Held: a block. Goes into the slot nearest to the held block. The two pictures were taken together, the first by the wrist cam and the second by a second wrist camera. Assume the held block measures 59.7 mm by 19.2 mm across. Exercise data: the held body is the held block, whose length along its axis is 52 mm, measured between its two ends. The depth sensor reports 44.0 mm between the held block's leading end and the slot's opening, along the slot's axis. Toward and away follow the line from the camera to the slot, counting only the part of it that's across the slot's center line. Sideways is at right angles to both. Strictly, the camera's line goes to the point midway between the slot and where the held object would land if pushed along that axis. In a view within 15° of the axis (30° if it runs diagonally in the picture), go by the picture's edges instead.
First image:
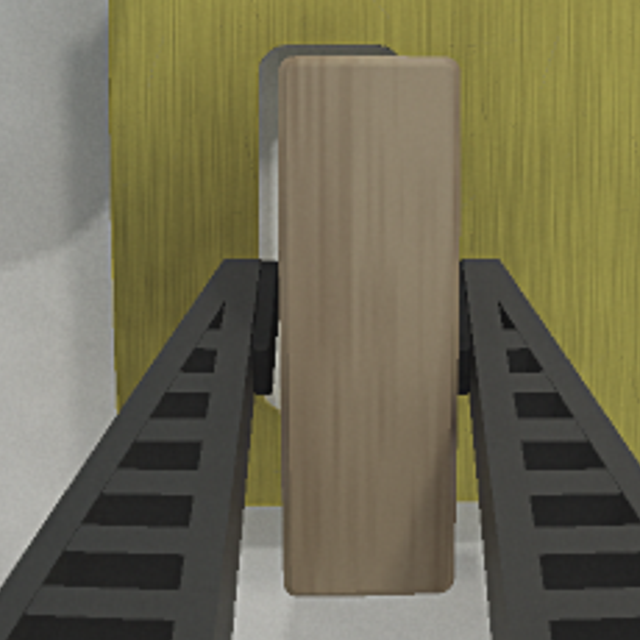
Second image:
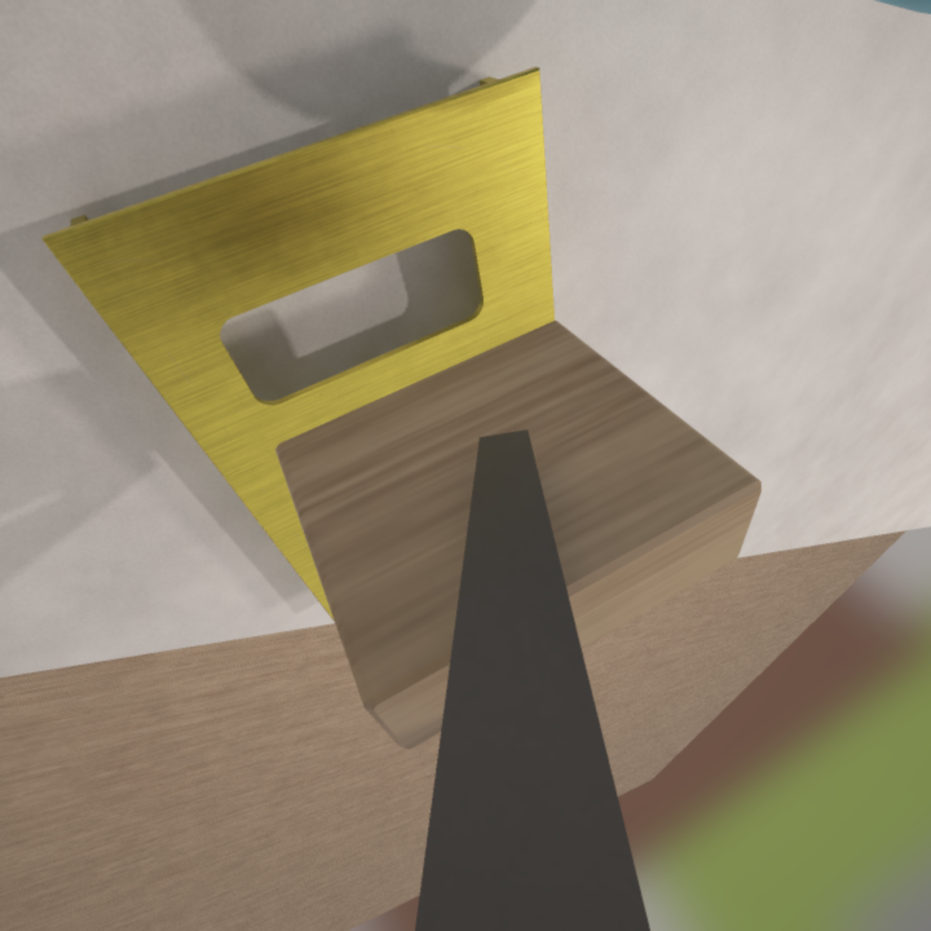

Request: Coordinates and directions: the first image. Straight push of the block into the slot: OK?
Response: Yes. It's lined up and straight, so push it straight in.
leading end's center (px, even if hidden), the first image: (344, 267)
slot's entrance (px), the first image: (332, 231)
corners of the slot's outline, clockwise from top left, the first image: (257, 44), (405, 44), (403, 411), (261, 413)
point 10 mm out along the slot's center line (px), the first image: (334, 238)
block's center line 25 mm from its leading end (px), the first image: (355, 296)
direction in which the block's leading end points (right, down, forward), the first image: [-0.06, -0.11, 0.99]
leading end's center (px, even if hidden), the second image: (433, 413)
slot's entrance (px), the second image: (364, 319)
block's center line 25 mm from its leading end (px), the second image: (491, 494)
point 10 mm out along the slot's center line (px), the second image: (377, 337)
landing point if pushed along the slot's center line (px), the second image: (363, 319)
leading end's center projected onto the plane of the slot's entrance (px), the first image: (332, 232)
